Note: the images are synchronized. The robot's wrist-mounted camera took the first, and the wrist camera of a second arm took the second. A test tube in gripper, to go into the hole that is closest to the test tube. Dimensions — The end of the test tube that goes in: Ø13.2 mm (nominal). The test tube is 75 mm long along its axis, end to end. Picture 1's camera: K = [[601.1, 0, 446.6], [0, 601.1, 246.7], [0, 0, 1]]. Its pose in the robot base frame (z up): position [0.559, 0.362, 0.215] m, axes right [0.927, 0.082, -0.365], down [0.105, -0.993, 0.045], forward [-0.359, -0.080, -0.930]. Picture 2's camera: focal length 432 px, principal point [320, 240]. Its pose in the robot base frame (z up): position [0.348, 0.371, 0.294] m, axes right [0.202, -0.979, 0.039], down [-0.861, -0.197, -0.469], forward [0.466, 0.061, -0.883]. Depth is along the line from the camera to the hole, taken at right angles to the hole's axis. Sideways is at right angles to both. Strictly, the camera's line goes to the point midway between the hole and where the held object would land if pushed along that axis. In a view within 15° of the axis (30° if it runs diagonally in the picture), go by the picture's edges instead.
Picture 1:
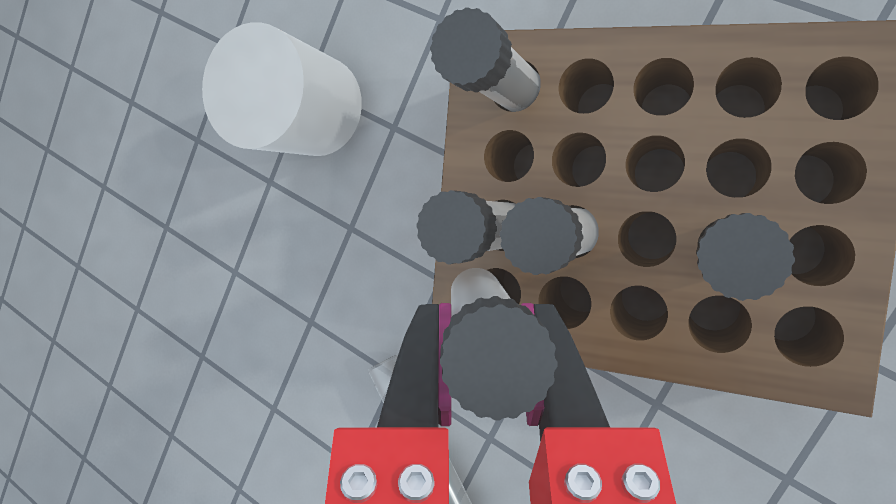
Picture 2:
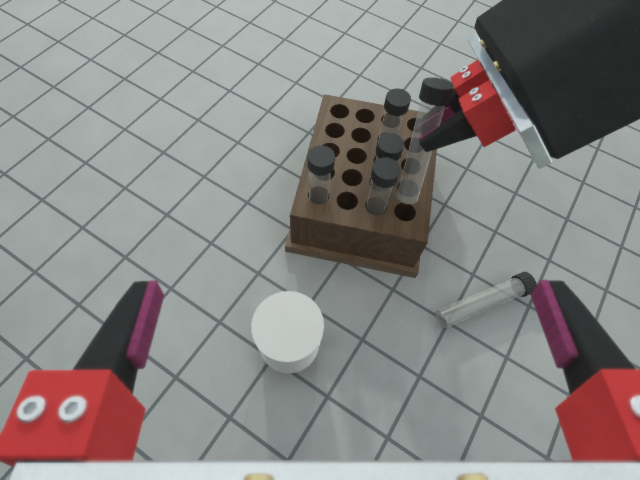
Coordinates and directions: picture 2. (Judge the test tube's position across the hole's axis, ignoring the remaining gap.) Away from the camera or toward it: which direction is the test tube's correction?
Away from the camera.
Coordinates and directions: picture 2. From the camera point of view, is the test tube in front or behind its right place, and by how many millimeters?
In front, 1 mm
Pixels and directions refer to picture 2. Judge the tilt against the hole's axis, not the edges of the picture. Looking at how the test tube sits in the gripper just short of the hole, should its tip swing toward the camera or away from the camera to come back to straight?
Its tip should swing 20° away from the camera.
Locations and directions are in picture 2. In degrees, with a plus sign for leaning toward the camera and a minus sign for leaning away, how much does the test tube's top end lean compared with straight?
-20°
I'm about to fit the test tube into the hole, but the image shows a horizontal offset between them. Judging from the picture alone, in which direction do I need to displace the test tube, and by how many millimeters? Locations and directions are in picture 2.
Right, 2 mm.
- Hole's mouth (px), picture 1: [496, 293]
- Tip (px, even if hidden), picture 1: [475, 292]
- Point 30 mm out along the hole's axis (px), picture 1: [460, 307]
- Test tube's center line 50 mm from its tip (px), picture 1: [487, 328]
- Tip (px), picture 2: [407, 199]
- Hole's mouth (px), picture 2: [405, 211]
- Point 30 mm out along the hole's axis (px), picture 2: [415, 186]
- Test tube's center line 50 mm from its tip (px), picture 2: [426, 127]
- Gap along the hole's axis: 16 mm
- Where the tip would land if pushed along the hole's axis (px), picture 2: [401, 212]
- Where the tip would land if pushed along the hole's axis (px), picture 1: [493, 285]
